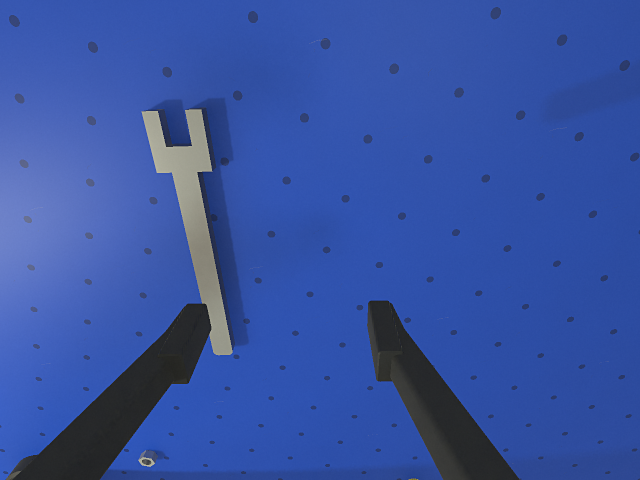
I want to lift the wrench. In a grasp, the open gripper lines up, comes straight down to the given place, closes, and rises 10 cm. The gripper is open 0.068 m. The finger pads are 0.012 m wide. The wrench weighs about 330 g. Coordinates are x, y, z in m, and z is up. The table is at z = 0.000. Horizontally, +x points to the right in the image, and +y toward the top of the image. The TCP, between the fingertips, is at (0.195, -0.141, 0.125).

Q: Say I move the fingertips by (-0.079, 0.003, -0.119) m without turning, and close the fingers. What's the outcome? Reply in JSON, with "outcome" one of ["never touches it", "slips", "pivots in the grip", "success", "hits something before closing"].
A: {"outcome": "success"}

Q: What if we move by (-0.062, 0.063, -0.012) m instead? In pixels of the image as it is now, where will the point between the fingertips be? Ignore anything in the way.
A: (122, 162)

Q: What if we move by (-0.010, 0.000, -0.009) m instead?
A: (269, 302)

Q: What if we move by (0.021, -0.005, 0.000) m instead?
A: (336, 325)

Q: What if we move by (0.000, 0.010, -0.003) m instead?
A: (288, 292)

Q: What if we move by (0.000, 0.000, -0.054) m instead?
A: (296, 253)

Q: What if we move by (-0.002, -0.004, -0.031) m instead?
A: (290, 281)

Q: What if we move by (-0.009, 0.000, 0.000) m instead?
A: (268, 315)
